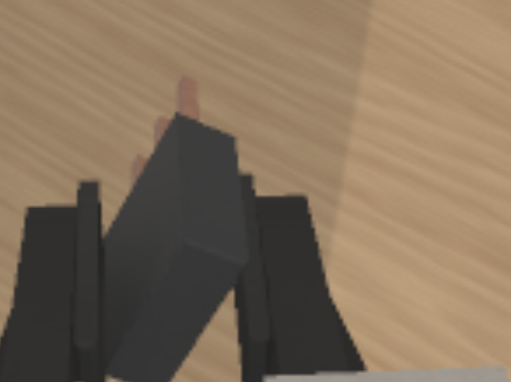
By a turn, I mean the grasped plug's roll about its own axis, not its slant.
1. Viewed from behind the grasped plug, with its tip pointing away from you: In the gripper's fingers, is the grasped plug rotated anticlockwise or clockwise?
clockwise
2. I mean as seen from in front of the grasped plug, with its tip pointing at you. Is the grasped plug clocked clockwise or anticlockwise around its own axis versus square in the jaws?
anticlockwise
